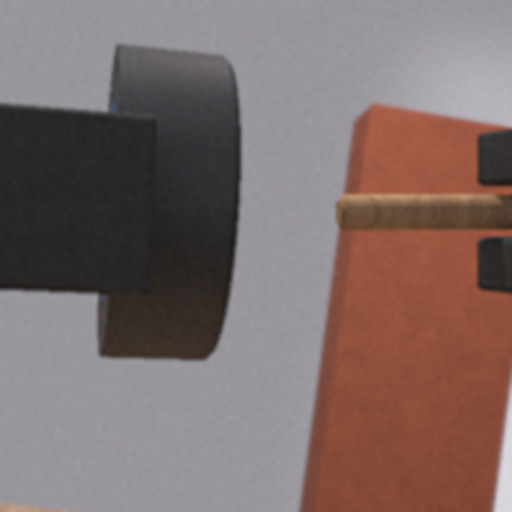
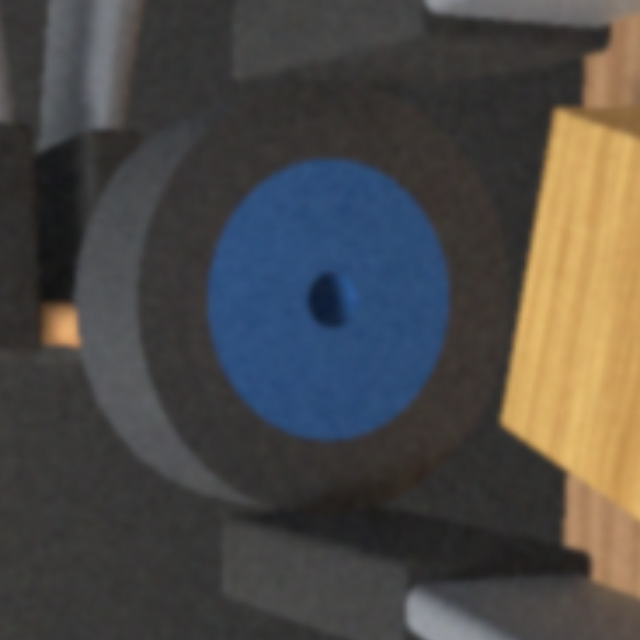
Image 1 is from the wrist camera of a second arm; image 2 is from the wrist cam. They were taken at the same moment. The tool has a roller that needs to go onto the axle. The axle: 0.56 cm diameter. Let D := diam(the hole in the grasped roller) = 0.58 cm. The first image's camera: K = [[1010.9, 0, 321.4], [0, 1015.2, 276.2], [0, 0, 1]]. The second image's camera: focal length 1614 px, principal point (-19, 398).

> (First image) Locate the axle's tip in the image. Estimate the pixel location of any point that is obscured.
(338, 213)
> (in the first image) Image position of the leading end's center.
(215, 209)
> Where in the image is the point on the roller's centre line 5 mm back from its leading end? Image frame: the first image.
(180, 207)
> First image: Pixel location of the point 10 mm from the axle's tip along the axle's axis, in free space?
(274, 213)
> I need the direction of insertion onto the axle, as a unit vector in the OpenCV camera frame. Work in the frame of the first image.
[0.97, -0.02, 0.23]
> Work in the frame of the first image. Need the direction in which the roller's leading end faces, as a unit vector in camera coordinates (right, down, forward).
[0.97, 0.05, 0.25]
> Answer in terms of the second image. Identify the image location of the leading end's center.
(254, 302)
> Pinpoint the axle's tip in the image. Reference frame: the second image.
(166, 328)
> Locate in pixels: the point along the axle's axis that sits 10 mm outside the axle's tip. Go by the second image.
(211, 330)
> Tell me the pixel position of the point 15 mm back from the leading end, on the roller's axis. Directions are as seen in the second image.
(329, 300)
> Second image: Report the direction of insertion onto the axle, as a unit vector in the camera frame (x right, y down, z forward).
[-0.42, -0.06, 0.90]
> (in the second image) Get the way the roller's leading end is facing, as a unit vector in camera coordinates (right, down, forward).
[-0.35, -0.04, 0.93]
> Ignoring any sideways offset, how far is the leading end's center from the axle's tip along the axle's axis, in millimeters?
19.5 mm
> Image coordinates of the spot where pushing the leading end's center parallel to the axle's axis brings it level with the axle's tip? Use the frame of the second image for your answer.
(162, 300)
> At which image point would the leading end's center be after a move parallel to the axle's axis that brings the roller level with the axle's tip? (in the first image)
(343, 208)
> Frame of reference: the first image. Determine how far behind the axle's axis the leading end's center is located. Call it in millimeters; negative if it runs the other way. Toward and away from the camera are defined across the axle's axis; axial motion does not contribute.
-3.4
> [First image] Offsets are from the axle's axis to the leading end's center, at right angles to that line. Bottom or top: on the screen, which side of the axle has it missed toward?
top
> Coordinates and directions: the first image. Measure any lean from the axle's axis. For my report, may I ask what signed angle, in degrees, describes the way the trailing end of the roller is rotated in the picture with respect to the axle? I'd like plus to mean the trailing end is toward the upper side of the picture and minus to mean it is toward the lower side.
+4°
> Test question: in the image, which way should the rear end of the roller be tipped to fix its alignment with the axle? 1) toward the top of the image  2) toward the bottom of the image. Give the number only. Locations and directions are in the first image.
2
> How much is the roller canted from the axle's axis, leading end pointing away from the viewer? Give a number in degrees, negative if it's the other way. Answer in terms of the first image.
1
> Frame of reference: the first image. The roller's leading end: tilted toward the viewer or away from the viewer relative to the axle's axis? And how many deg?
away, 1 degree
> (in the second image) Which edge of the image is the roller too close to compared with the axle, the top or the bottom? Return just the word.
top
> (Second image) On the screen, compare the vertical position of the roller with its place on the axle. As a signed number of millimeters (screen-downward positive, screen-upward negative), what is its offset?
-3.4 mm
